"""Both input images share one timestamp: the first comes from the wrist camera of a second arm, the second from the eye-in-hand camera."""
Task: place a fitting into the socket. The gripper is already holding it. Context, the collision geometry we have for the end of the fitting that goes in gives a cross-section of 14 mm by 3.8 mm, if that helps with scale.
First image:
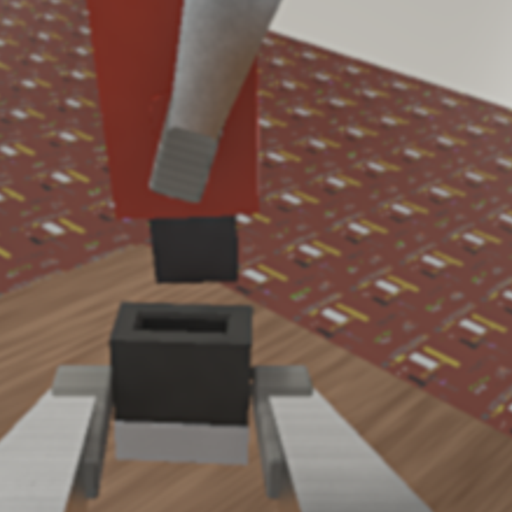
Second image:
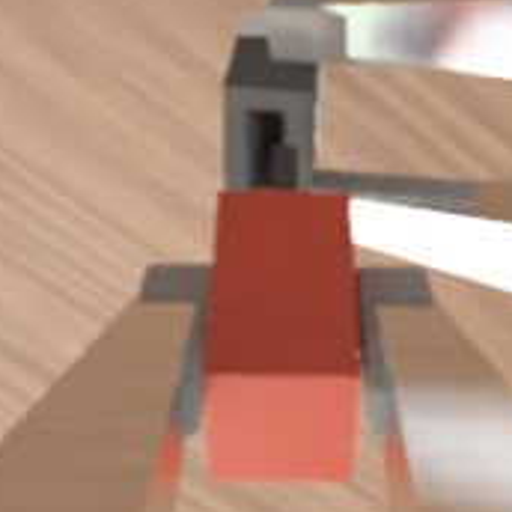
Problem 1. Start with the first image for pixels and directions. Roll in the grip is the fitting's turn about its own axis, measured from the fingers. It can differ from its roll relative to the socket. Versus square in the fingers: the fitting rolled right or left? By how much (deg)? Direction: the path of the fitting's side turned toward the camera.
0.0°
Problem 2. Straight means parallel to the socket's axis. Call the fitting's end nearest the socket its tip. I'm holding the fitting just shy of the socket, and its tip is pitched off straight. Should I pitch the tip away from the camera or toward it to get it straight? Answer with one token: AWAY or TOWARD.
TOWARD
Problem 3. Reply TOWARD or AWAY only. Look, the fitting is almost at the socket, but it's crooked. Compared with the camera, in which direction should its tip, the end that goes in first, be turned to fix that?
TOWARD
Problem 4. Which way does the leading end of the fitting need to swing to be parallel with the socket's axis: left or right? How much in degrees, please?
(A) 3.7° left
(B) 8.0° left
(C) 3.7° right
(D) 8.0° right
A
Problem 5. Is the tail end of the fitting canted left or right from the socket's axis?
Left
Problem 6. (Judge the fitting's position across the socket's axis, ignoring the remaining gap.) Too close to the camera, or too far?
Too close.
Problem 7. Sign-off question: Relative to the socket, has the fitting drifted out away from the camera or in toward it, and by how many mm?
In toward the camera, 5 mm
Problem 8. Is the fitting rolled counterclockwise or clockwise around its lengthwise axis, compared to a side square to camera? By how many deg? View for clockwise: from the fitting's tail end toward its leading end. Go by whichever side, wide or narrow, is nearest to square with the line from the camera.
Clockwise, 5.6°
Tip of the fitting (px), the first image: [197, 277]
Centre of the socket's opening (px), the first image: [183, 322]
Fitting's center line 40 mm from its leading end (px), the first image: [179, 34]
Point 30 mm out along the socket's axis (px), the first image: [181, 159]
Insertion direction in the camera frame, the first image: [0.01, 0.84, 0.54]
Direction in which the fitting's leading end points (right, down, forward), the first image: [0.08, 0.79, 0.61]
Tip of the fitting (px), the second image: [285, 178]
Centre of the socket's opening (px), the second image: [266, 152]
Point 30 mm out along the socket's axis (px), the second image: [242, 264]
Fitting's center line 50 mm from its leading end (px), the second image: [281, 419]
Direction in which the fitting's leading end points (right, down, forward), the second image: [0.00, -0.71, 0.71]
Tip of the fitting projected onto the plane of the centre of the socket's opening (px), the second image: [292, 140]
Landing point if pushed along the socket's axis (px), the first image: [197, 334]
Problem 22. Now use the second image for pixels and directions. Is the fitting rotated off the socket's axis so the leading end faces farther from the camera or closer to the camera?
Closer
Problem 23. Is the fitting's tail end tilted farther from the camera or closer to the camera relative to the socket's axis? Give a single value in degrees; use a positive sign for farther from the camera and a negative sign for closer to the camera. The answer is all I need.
2.5
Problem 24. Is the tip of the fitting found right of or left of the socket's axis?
Right
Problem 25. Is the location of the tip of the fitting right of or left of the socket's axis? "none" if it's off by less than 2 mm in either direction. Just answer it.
Right
